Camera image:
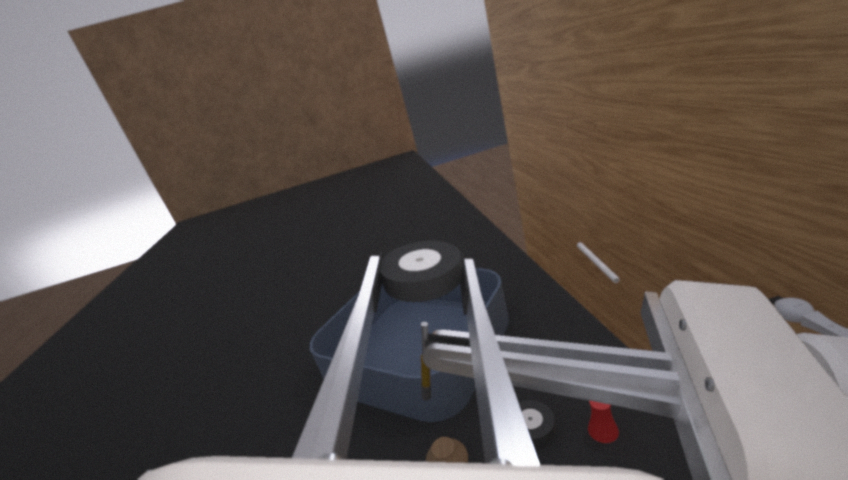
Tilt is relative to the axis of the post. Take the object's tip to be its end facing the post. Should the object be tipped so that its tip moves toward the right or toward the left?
Its tip should move toward the left.
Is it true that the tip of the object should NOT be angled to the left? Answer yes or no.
no
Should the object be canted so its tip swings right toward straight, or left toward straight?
Left
